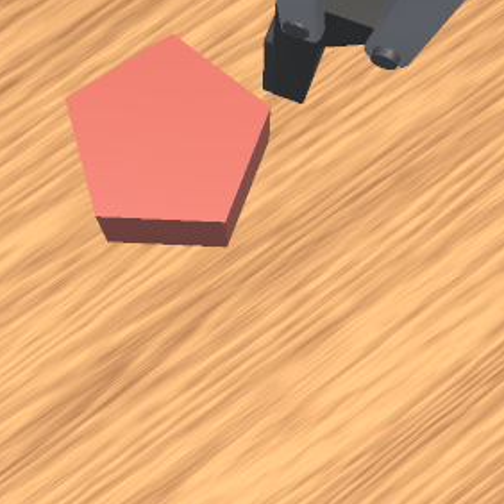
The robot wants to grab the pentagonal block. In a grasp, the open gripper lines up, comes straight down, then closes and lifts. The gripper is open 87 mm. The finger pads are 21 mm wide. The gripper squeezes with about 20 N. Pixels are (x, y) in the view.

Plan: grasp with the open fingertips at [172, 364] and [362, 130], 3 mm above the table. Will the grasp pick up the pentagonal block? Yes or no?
No
